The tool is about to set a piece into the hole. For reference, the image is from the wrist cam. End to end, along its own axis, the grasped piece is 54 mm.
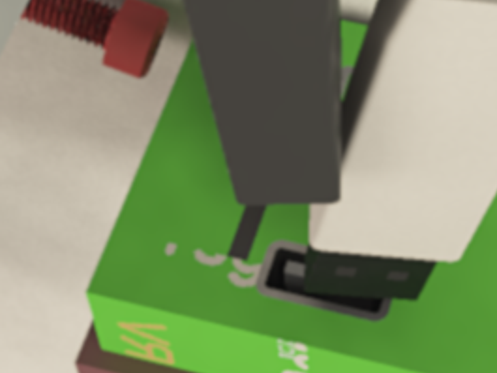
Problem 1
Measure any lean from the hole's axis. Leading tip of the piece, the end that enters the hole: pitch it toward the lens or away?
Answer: Toward the lens

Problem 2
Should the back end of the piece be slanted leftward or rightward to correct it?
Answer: It should be slanted leftward.

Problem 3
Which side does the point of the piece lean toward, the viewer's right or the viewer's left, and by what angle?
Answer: The viewer's left, 11°

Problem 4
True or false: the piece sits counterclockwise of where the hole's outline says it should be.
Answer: True.

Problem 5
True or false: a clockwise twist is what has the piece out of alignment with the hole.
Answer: False

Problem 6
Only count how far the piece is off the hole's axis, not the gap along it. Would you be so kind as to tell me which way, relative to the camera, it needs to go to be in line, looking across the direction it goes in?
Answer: Away from the camera

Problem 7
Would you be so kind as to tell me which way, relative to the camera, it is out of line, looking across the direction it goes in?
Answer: Toward the camera

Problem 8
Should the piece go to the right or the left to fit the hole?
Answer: It should go to the left.

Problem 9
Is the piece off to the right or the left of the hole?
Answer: It's off to the right.

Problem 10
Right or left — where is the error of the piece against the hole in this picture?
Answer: Right
